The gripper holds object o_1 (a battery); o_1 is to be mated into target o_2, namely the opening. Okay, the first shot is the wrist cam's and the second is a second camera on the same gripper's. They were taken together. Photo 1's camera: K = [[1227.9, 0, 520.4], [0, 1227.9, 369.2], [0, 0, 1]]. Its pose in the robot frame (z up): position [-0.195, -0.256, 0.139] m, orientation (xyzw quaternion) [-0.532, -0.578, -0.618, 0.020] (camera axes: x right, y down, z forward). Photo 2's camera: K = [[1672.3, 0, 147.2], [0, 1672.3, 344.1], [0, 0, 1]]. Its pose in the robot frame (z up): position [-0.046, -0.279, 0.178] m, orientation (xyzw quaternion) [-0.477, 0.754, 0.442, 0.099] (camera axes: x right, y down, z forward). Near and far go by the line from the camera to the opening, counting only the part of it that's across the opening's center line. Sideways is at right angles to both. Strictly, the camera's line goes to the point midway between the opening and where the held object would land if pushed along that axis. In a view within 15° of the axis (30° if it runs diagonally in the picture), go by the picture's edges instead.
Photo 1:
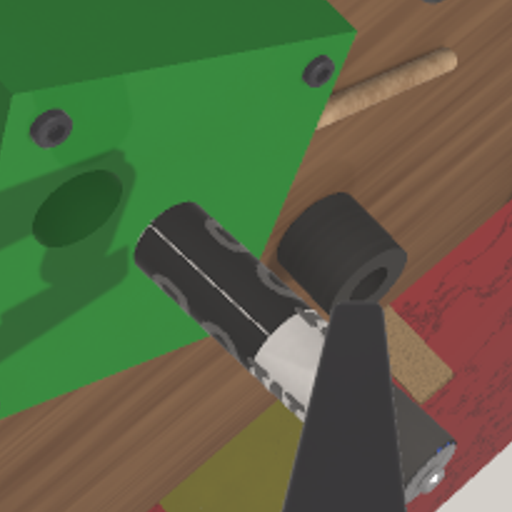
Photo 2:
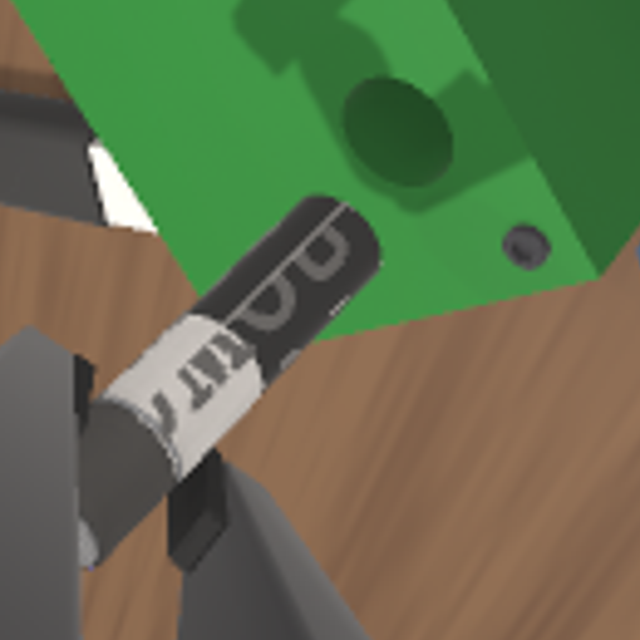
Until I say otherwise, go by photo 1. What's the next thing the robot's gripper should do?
Swing the battery's rear end 4.4° left and 2.5° towards the camera, pivoting on its tip. Shift the battery 5.9 mm left and 1.2 mm away from the camera. Then push it straight in.
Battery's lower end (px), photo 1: (165, 233)
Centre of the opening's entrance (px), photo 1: (78, 209)
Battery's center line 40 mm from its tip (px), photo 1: (402, 452)
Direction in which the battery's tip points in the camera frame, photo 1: [-0.74, -0.65, 0.18]
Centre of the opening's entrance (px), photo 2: (397, 132)
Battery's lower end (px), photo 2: (339, 236)
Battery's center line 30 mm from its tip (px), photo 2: (153, 423)
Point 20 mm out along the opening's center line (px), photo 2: (293, 239)
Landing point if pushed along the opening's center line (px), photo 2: (392, 180)
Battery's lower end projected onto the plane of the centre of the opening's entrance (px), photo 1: (112, 174)
